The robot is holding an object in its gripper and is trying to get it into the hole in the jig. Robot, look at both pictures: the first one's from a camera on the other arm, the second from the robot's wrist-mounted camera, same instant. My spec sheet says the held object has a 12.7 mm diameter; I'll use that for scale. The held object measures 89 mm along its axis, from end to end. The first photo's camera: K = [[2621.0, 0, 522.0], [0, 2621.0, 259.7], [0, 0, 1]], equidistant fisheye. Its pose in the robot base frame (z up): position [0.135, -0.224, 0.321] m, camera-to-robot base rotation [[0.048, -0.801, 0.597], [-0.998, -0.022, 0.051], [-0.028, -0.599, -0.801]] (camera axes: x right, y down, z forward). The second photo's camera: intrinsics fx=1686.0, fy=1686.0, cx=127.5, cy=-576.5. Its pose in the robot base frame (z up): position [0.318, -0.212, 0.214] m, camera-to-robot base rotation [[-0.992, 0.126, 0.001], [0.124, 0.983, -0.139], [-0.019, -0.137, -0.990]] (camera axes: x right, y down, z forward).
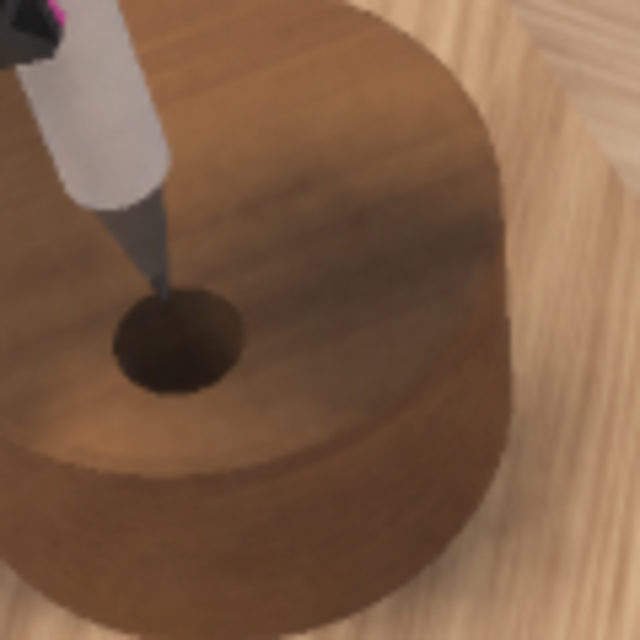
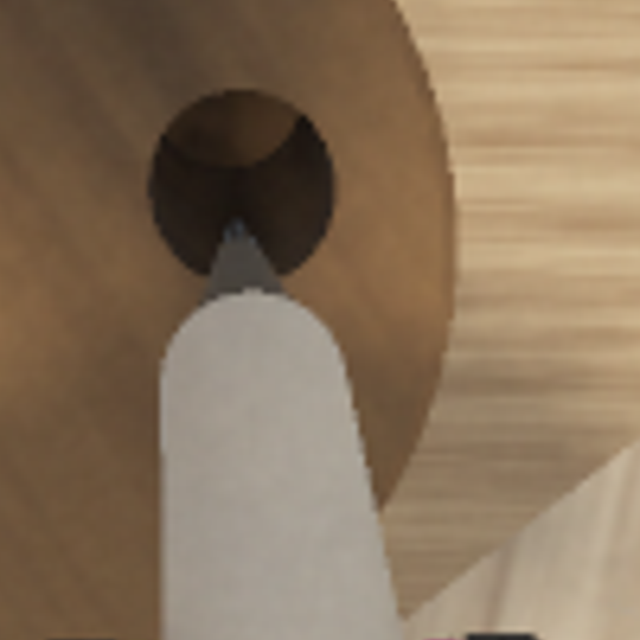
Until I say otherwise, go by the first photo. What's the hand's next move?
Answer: Swing the object's back end 5° right and 2° towards the camera, pivoting on its leading end. Then guide it straight in.
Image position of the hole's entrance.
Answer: [179, 340]
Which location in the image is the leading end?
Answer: [165, 294]
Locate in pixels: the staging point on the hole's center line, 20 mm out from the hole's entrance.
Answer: [156, 242]
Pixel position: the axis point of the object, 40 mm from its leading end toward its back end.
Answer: [82, 78]
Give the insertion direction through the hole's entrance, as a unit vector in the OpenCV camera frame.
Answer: [0.03, 0.60, 0.80]
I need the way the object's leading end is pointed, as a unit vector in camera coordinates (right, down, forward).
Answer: [0.12, 0.61, 0.79]
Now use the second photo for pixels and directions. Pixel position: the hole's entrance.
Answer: [242, 187]
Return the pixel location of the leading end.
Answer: [236, 228]
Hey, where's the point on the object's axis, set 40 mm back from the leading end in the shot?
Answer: [268, 523]
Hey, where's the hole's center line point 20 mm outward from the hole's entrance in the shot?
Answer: [254, 269]
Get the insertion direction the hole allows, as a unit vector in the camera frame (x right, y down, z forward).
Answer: [0.02, 0.14, 0.99]
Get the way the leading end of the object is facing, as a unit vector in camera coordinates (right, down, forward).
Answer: [0.02, 0.04, 1.00]
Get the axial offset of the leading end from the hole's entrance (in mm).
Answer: 8.2 mm
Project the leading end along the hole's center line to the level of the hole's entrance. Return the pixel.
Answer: [231, 197]
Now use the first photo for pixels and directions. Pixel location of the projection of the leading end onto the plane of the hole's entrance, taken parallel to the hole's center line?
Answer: [174, 333]
